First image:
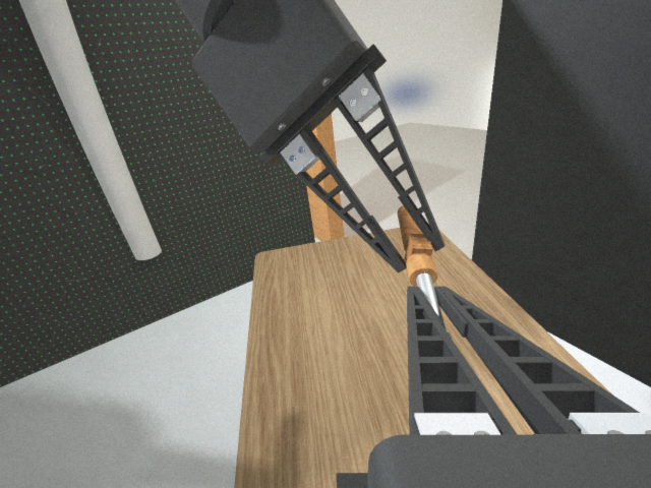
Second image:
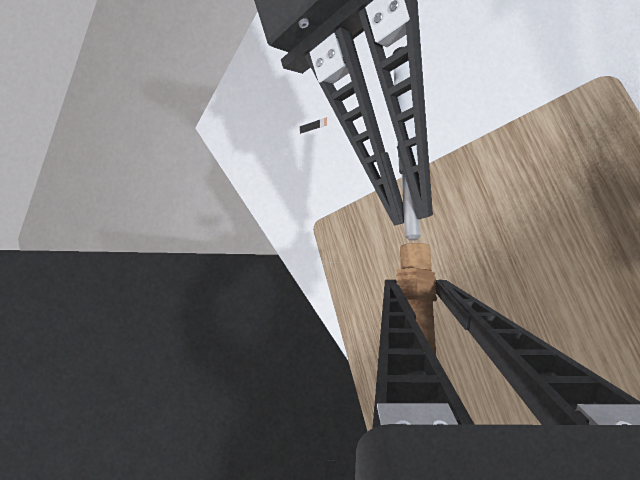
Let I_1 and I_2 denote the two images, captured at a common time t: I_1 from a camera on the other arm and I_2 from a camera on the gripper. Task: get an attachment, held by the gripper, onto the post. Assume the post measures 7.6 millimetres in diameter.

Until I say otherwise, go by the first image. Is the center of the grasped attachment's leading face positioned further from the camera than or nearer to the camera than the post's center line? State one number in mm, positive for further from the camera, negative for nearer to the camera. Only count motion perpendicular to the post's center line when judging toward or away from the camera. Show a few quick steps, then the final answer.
The first image: leading end at (423, 278), post at (423, 276)
The second image: leading end at (414, 246), post at (413, 239)
Let g be the gap along the axis, d the offset away from the first image's camera, and s the offset to the right in the first image
s ≈ -0.1 mm
In the first image it looks -1.2 mm out along the axis: 0.72 g - 0.69 d = -1.2
In the second image it looks 3.4 mm out along the axis: 0.97 g + 0.24 d + 0.03 s = 3.4
Solving: g = 2.4 mm, d = 4.3 mm
So: 4.3
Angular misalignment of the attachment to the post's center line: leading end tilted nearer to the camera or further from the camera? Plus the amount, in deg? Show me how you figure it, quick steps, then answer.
Leading end at (423, 278)
50 mm back along its center line: (410, 223)
If it were straight, that would be at (409, 224)
The difference has a component of 0.0 px nearer to the camera
At about 1.23 px/mm, that's 0.0 / 1.23 = 0.0 mm
Its rear end leans asin(0.0 / 50) = 0° that way
So: 0°
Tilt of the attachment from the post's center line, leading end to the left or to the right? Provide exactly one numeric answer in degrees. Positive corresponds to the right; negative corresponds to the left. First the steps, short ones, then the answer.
Leading end at (423, 278)
50 mm back along its center line: (410, 223)
If it were straight, that would be at (409, 224)
The difference has a component of 0.8 px to the right
At about 1.58 px/mm, that's 0.8 / 1.58 = 0.5 mm
Its rear end leans asin(0.5 / 50) = 1° that way, so its leading end points to the left
So: -1
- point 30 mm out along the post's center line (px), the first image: (413, 240)
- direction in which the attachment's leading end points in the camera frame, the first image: [-0.04, 0.63, -0.78]
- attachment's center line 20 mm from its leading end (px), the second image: (416, 285)
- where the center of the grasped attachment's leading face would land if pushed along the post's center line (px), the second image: (414, 241)
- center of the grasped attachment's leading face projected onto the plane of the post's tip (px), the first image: (424, 281)
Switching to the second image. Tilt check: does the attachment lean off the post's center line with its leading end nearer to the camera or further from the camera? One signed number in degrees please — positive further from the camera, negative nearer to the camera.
0
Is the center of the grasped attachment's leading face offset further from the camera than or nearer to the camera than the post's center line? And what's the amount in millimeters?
4.2 mm further
